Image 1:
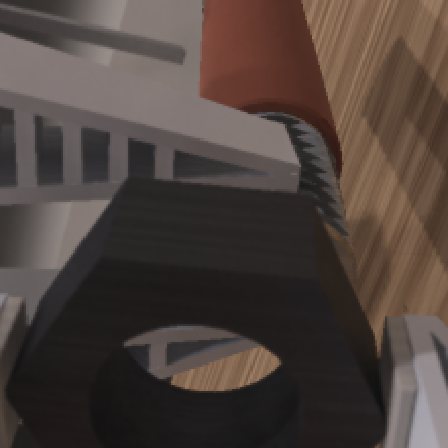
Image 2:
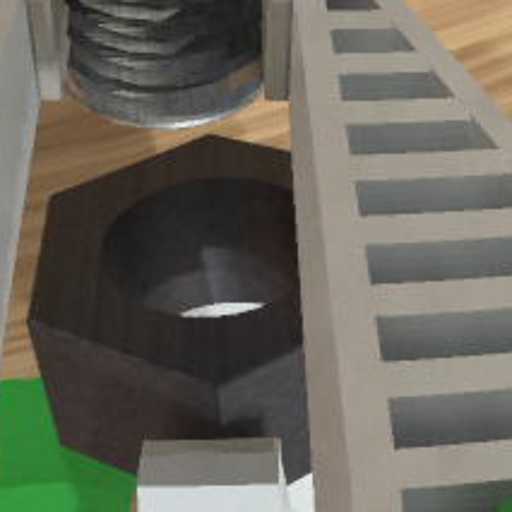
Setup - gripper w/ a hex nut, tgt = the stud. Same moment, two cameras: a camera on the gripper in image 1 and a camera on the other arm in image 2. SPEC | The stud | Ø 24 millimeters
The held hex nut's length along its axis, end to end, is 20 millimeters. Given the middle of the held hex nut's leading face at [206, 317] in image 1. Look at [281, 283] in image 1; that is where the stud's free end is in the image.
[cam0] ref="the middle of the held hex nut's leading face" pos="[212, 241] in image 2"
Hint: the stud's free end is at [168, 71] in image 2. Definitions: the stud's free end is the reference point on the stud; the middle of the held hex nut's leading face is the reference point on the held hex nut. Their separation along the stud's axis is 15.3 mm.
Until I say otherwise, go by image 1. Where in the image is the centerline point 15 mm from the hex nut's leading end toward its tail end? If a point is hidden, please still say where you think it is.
[198, 386]

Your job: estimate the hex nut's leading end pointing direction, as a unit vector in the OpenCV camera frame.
[0.02, -0.44, 0.90]

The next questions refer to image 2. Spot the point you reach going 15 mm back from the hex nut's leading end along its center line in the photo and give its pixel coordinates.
[224, 338]

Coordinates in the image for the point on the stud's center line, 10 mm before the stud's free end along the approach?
[171, 143]

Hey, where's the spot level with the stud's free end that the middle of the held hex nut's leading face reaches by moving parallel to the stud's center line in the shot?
[209, 131]

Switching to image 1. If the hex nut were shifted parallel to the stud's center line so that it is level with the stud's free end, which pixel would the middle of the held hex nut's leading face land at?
[207, 253]

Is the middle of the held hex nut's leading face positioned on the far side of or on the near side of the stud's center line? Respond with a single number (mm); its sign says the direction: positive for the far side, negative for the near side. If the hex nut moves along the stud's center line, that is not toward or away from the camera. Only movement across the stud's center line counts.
-5.9

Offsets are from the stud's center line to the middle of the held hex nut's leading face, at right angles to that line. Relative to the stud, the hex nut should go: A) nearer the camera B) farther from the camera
B

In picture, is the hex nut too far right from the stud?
No

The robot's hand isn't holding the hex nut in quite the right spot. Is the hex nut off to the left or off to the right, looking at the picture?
It's off to the left.

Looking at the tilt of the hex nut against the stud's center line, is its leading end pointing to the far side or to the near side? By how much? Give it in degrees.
5 deg to the far side

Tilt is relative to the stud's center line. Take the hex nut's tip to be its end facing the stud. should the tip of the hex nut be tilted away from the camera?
no

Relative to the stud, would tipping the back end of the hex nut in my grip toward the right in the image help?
Yes
